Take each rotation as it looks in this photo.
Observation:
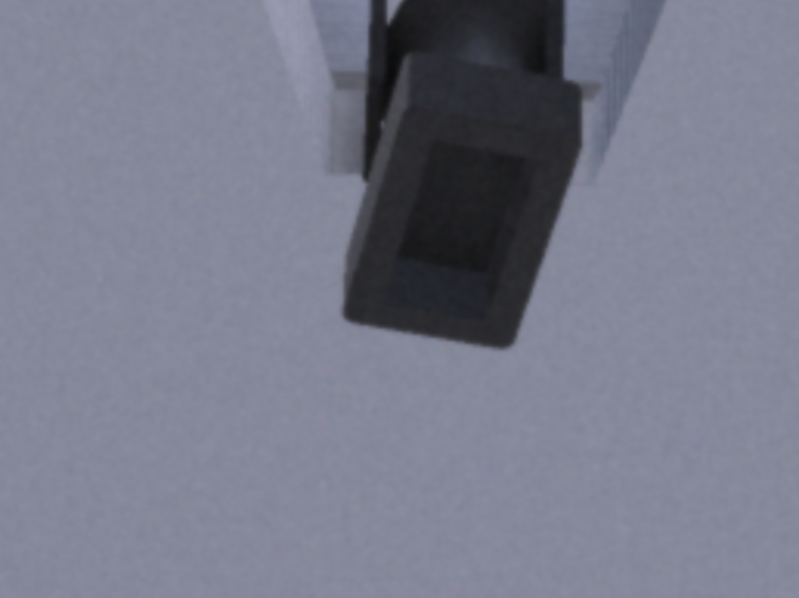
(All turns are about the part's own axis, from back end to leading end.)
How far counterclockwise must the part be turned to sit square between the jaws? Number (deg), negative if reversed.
10.6
